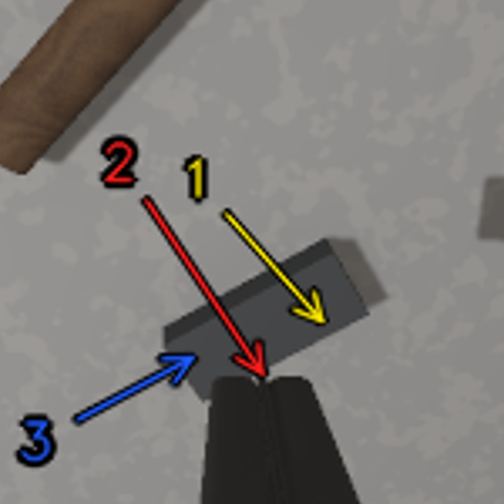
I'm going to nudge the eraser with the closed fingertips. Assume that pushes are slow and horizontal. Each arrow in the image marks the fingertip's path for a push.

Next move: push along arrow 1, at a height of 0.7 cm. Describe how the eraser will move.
It slides, and turns clockwise by about 50° (seen from above).
